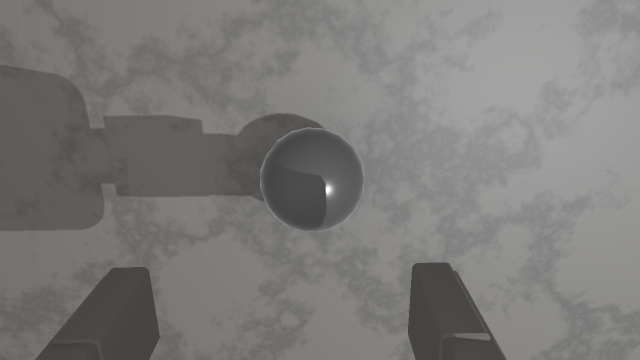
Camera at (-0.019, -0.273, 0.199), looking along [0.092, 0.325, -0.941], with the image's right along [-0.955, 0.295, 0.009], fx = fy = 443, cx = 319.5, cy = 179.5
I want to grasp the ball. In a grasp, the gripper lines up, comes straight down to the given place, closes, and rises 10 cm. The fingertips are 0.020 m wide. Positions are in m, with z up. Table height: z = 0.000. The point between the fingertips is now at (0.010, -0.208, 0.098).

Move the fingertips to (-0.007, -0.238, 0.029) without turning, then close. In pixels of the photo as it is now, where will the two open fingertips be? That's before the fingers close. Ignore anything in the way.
(223, 123) and (398, 121)

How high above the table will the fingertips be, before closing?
0.029 m

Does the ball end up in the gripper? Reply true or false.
false

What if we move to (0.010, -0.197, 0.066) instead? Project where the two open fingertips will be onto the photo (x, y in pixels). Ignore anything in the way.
(201, 275) and (398, 272)

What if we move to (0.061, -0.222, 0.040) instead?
(72, 218) and (245, 216)
